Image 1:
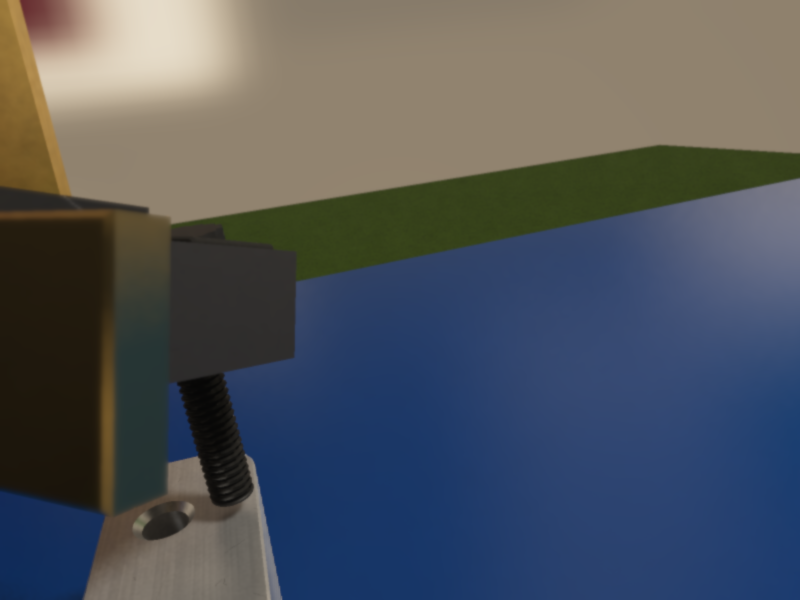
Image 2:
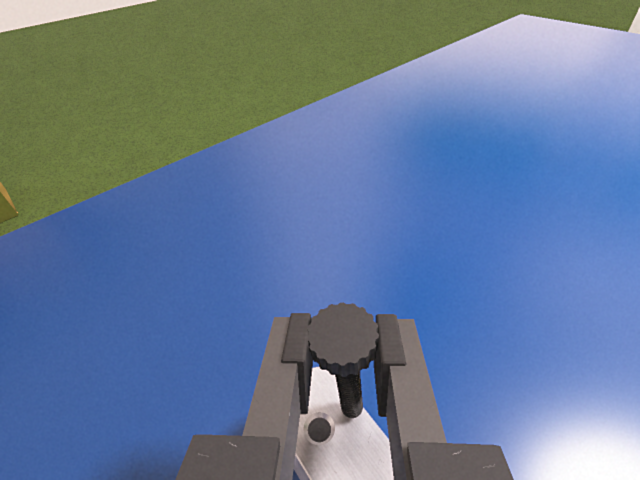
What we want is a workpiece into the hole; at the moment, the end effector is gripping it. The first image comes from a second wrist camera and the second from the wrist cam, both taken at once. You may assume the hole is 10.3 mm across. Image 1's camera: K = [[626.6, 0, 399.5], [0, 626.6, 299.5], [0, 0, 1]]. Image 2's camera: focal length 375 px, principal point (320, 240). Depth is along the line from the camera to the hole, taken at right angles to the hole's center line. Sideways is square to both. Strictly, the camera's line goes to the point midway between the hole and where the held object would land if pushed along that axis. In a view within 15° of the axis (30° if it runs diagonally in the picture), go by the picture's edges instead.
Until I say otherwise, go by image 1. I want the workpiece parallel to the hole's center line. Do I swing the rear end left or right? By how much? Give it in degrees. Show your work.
Tip at (233, 494)
20 mm back along its center line: (211, 416)
If it were straight, that would be at (216, 417)
The difference has a component of 4.2 px left
At about 4.84 px/mm, that's 4.2 / 4.84 = 0.9 mm
Its rear end leans asin(0.9 / 20) = 3° that way, so its tip points right
Answer: 3 degrees right
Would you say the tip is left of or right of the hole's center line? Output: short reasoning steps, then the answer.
Tip at (233, 494), hole at (164, 519)
Gap along the axis ≈ 3.9 mm
Pushed straight in, it lands at (236, 508)
Its miss has a component of 72.7 px right
Scale that way ≈ 4.72 px/mm
Offset = 72.7 / 4.72 = 15.4 mm
Answer: right
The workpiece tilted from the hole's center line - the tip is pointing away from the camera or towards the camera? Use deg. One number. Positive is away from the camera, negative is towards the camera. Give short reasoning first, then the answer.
If it were straight, the workpiece would be seen about 57° from end-on
It's seen about 60° from end-on
Its rear end leans 60 - 57 = 3° away from the camera, so its tip points towards the camera
Answer: -3
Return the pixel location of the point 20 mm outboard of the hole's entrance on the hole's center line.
(144, 443)
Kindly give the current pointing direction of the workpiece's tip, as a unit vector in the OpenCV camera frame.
[0.16, 0.94, 0.29]
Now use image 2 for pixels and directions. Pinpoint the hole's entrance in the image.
(319, 428)
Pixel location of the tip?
(352, 407)
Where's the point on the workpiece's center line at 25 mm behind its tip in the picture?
(348, 380)
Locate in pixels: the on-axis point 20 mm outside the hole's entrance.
(317, 409)
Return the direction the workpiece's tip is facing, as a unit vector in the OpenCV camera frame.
[0.11, 0.72, 0.68]
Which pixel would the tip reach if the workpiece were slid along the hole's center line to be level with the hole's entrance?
(351, 410)
